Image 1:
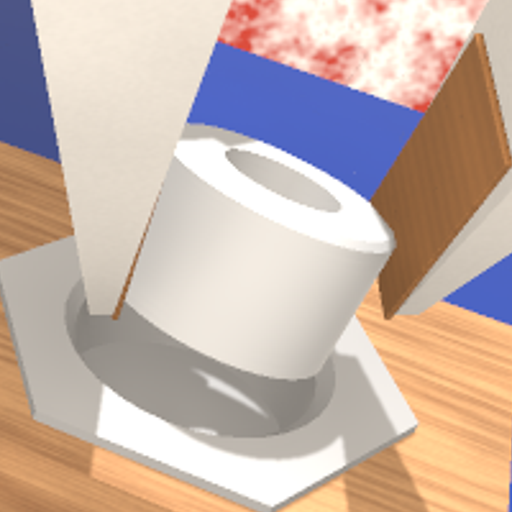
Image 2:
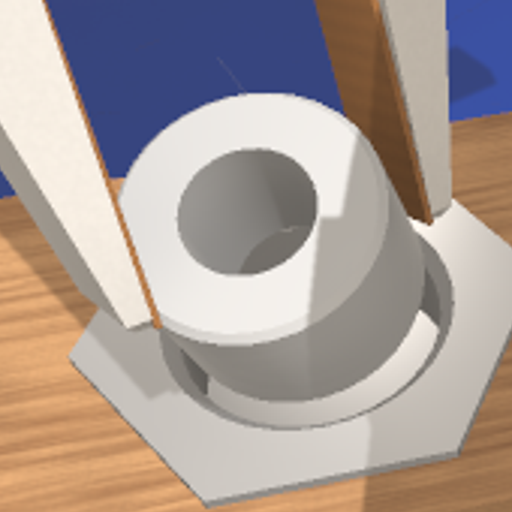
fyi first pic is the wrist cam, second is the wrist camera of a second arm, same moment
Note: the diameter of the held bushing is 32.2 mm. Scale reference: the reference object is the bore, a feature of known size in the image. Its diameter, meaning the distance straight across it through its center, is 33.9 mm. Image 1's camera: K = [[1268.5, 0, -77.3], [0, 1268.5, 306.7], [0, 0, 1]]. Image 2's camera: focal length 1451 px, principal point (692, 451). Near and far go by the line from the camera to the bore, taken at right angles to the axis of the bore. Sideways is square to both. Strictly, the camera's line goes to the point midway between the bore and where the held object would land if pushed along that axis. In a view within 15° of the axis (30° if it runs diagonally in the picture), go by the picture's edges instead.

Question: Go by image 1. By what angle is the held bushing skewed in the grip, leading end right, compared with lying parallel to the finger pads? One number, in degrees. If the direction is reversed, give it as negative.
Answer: -21
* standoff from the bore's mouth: 6 mm
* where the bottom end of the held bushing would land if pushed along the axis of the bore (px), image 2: (308, 311)
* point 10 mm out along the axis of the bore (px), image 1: (221, 282)
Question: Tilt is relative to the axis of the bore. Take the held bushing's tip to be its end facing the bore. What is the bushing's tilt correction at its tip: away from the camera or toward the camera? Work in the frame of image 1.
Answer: The tip needs 15° away from the camera.
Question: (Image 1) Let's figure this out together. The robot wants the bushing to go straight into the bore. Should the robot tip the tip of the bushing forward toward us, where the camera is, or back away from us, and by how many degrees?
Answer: Back away from us, 15 degrees.
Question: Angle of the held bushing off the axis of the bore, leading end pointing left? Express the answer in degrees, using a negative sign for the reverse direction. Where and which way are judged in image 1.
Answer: 7
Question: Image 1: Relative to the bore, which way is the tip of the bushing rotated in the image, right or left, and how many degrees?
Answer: Left, 7 degrees
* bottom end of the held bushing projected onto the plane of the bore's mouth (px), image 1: (199, 339)
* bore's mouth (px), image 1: (199, 339)
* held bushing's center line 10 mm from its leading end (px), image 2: (274, 249)
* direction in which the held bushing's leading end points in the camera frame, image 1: [-0.36, 0.83, 0.43]
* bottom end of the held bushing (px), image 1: (211, 308)
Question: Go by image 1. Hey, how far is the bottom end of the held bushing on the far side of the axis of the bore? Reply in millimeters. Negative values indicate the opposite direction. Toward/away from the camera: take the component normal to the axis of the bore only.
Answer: 0
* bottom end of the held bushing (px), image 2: (299, 283)
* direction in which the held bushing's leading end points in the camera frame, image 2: [0.04, 0.31, 0.95]
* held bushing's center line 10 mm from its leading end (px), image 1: (246, 245)
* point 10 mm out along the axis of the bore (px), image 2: (291, 260)
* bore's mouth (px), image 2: (308, 311)
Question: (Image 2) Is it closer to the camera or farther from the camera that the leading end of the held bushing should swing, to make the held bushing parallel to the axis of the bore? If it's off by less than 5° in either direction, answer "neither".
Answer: closer
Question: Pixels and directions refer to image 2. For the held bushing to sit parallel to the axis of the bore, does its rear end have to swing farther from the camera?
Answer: yes
